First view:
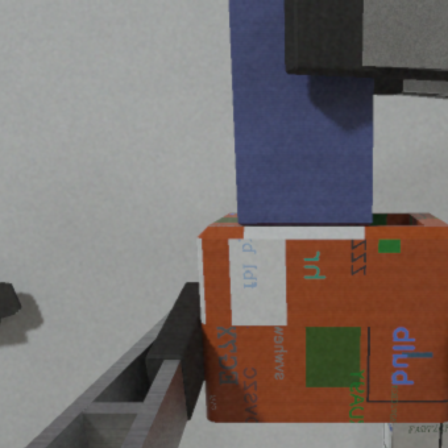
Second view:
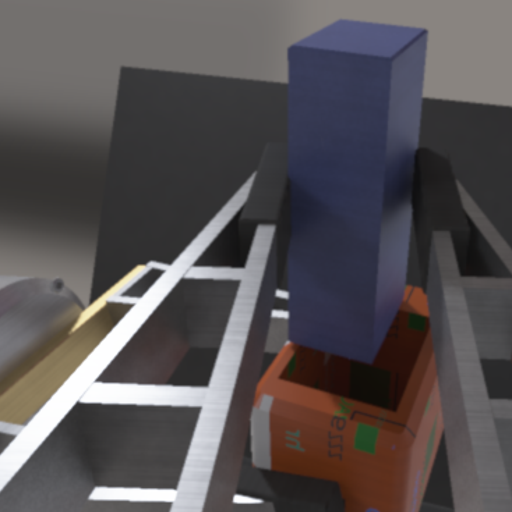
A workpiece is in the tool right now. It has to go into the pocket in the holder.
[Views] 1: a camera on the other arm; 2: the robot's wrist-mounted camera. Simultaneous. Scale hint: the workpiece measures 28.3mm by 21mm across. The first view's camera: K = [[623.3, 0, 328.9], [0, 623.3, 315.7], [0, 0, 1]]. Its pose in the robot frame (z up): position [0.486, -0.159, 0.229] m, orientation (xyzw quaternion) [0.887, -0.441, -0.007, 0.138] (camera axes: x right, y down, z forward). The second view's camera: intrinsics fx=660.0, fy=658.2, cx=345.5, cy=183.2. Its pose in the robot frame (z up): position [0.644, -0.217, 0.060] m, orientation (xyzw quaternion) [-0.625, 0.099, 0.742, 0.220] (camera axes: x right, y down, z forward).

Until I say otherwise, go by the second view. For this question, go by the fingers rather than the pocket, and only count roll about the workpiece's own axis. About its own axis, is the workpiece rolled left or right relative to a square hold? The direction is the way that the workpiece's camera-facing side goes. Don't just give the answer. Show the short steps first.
Across its tip, its midline runs from (313, 310) to (386, 329)
Square in the fingers, that would run from (310, 318) to (388, 321)
So it's rolled about 18° left
Answer: Left
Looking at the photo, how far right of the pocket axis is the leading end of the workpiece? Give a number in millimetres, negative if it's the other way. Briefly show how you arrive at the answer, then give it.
Tip at (349, 320), pocket at (360, 346)
Gap along the axis ≈ 0.3 mm
Pushed straight in, it lands at (349, 320)
Its miss has a component of 12.8 px left
Scale that way ≈ 4.04 px/mm
Offset = 12.8 / 4.04 = 3.2 mm
Answer: -3.2
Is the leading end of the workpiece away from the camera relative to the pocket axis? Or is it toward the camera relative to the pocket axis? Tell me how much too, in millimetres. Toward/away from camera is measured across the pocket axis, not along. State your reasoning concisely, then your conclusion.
The second view: tip at (349, 320), pocket at (360, 346)
The first view: tip at (306, 220), pocket at (342, 219)
Let g be the gap along the axis, d the offset away from the second view's camera, and s the offset to the right in the second view
s ≈ -3.2 mm
In the second view it looks 6.3 mm out along the axis: 0.77 g + 0.64 d + 0.01 s = 6.3
In the first view it looks -8.0 mm across the axis (right is positive): -0.95 d - 0.32 s = -8.0
Solving: g = 0.3 mm, d = 9.5 mm
Answer: Away, 9.5 mm
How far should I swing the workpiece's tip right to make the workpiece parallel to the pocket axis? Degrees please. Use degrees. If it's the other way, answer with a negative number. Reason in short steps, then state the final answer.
Tip at (349, 320)
50 mm back along its center line: (357, 137)
If it were straight, that would be at (356, 137)
The difference has a component of 1.3 px right
At about 4.53 px/mm, that's 1.3 / 4.53 = 0.3 mm
Its back end leans asin(0.3 / 50) = 0° that way
Answer: 0
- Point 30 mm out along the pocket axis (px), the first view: (342, 84)
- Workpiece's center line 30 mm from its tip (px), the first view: (304, 79)
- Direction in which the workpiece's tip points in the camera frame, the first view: [0.01, 0.97, 0.25]
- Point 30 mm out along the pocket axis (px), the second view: (366, 239)
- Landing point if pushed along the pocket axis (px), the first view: (306, 221)
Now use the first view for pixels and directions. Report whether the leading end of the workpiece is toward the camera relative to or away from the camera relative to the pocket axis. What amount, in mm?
Toward, 5.8 mm
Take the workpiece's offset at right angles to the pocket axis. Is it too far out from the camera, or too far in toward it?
Too far in toward the camera, 5.8 mm.
